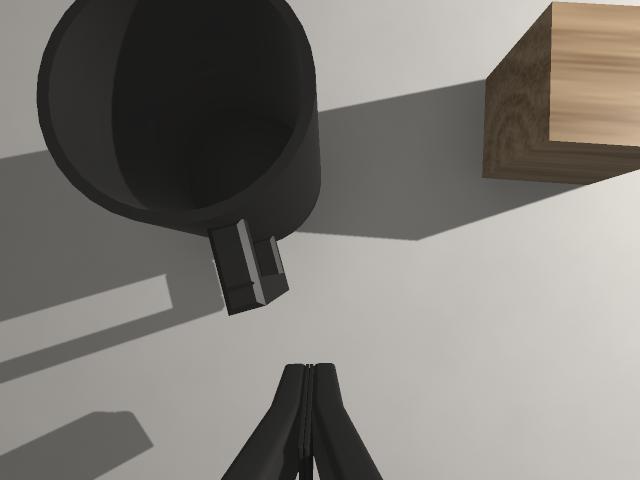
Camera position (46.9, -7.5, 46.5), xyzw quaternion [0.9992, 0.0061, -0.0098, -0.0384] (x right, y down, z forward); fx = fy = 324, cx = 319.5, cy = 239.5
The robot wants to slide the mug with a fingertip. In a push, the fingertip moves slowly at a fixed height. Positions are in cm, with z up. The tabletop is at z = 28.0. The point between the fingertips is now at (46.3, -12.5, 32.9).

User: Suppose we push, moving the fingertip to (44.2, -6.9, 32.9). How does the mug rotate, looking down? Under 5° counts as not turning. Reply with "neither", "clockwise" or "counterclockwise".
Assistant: neither

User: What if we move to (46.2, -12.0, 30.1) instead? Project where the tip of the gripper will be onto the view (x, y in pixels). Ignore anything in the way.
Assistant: (312, 356)

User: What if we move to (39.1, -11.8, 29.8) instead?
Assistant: (172, 348)
